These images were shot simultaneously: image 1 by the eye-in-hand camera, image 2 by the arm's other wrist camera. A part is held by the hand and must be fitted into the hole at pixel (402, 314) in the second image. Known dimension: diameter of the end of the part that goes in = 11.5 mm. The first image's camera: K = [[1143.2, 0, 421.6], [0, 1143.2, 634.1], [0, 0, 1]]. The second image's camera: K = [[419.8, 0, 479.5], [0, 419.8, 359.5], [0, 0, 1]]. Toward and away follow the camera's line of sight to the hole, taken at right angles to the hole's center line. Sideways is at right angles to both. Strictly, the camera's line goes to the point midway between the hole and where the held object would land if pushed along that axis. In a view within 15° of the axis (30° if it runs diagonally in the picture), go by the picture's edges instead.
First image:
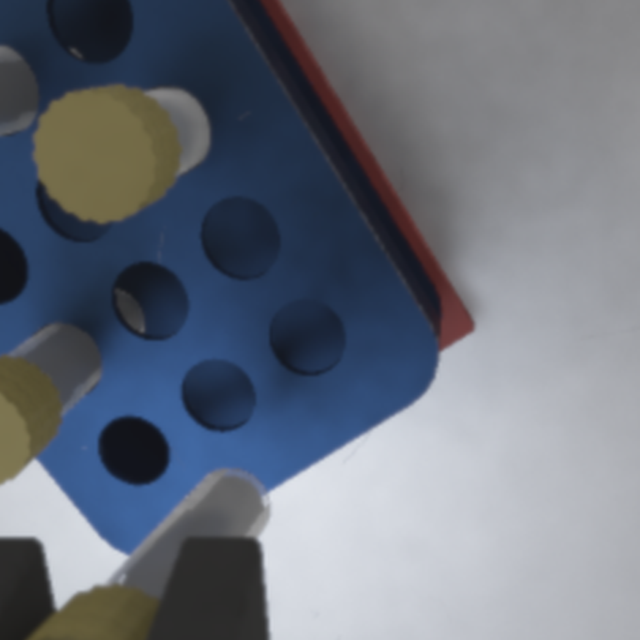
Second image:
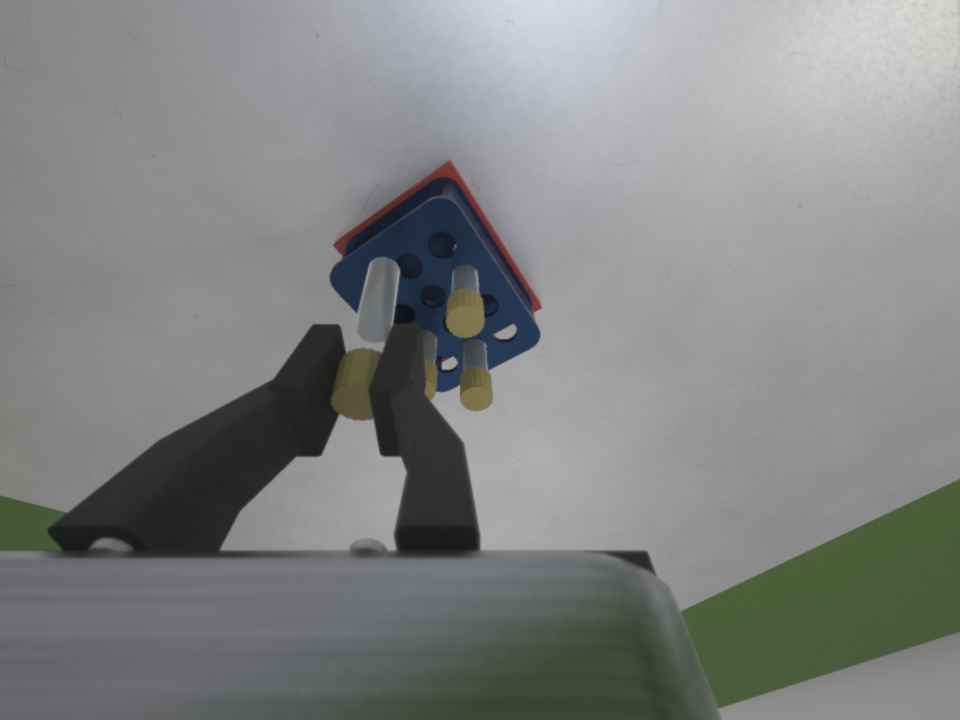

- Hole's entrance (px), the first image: [240, 239]
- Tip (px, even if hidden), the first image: [234, 504]
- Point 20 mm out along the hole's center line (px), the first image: [215, 263]
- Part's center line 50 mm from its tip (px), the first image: [130, 634]
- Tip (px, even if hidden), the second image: [384, 269]
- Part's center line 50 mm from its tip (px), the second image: [367, 358]
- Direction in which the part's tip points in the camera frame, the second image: [-0.07, -0.67, 0.73]
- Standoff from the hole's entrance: 23.0 mm
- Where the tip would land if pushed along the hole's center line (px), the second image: [392, 245]
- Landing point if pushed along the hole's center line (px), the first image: [258, 452]
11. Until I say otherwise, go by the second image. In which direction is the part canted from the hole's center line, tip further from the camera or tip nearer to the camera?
Nearer
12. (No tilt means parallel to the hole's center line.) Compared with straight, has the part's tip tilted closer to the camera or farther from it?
Closer to the camera.
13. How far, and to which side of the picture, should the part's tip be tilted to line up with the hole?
3.9° to the right
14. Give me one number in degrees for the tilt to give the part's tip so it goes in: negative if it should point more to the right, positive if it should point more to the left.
-3.9°
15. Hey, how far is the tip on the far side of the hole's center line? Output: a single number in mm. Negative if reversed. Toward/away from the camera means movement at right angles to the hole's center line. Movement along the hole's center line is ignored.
-31.5
